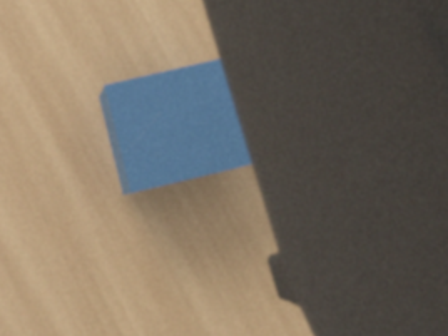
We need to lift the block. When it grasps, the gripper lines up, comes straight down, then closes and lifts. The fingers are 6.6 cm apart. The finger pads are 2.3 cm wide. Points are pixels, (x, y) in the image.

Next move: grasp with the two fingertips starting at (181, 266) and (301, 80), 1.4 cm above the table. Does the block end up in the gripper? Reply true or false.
false
